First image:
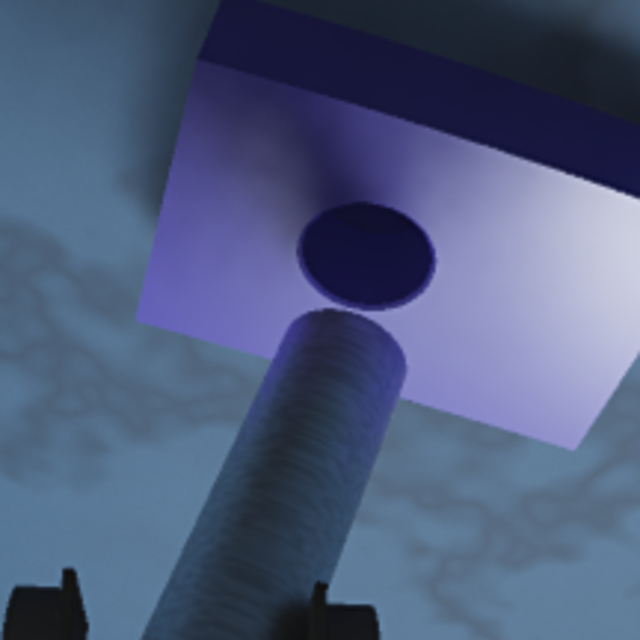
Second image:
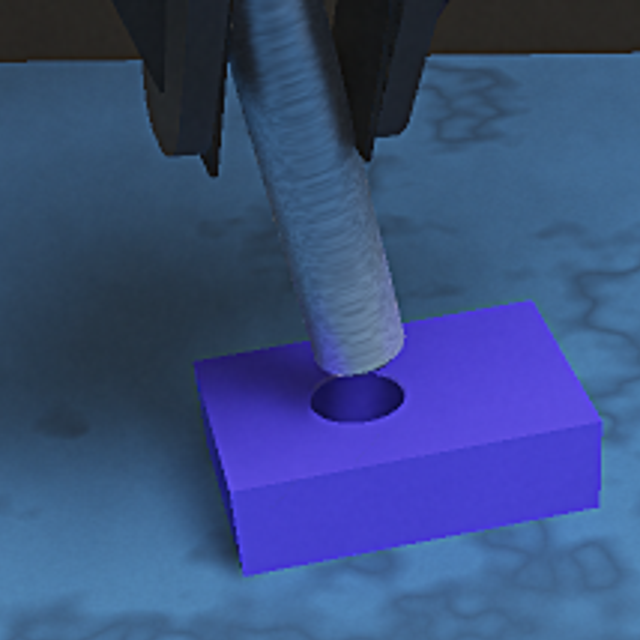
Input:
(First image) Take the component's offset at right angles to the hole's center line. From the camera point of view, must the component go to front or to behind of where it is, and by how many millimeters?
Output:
To front, 5 mm
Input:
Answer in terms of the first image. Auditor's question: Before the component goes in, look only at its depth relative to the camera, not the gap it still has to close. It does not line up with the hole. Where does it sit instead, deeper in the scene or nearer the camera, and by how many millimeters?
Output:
Deeper in the scene, 5 mm
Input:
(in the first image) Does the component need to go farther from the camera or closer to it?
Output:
Closer to the camera, by 5 mm.
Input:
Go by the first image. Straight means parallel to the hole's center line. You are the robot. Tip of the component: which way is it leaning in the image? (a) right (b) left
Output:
a
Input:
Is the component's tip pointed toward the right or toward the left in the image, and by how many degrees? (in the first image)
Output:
Toward the right, 9°
